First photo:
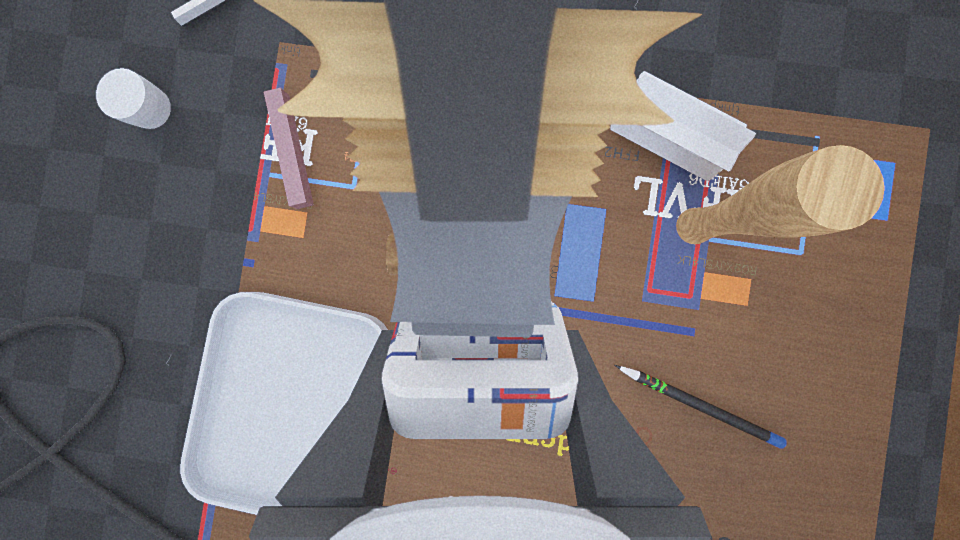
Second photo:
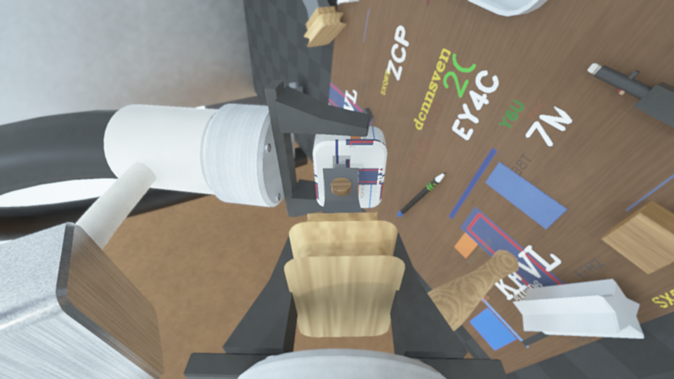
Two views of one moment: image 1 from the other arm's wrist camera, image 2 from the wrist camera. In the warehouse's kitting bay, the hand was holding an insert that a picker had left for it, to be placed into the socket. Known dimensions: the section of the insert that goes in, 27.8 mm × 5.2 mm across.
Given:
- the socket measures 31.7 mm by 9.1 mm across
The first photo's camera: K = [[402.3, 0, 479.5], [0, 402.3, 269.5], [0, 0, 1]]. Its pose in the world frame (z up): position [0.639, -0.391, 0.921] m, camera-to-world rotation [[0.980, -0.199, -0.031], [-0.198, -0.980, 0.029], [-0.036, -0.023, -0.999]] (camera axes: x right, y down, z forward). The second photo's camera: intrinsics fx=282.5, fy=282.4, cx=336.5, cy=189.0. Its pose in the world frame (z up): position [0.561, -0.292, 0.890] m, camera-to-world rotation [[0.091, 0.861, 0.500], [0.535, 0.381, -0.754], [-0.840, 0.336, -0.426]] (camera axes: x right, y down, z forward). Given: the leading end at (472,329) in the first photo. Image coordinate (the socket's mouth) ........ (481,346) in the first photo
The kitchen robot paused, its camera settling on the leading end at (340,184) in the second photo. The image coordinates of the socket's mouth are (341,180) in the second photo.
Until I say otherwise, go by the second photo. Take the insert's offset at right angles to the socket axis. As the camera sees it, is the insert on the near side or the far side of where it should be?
the near side
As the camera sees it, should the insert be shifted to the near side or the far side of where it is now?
the far side
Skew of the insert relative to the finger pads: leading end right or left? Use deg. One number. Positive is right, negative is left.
-2.0
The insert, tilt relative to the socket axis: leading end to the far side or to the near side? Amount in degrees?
near side, 1.5°
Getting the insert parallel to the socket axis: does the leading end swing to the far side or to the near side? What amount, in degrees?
far side, 1.5°
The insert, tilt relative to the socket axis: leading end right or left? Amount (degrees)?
left, 1.5°
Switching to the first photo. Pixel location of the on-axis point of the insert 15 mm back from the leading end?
(473,275)
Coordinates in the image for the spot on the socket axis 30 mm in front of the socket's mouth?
(481,239)
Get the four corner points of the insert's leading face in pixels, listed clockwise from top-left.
(418,321), (527,323), (529,337), (415,335)
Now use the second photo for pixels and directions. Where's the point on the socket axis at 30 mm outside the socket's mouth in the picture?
(341,221)
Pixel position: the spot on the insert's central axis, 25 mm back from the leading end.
(341,221)
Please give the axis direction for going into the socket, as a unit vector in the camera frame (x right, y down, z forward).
[0.02, -0.65, 0.76]
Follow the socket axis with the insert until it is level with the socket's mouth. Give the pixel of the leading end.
(340,176)
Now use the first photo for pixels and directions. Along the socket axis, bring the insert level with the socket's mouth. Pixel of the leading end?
(473,348)
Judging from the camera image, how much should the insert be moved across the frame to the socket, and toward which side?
2.1 mm toward the right
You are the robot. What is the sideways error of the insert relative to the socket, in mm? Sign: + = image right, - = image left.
-2.1 mm
